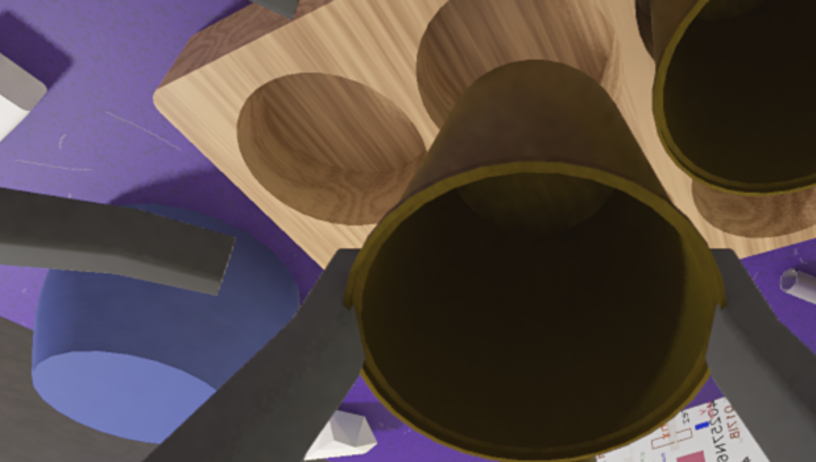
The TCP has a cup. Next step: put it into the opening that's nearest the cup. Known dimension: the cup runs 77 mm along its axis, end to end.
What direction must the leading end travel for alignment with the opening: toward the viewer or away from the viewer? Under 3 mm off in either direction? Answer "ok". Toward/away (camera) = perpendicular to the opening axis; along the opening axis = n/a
ok

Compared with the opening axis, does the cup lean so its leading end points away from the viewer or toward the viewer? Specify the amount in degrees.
away, 15 degrees

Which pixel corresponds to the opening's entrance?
(520, 82)

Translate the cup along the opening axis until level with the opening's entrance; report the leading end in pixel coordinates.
(534, 82)

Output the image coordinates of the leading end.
(535, 155)

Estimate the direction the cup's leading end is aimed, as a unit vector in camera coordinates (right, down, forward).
[0.00, -0.60, 0.80]

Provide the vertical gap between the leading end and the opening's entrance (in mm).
34.9 mm

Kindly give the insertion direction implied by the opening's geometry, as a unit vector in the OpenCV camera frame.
[0.00, -0.78, 0.62]
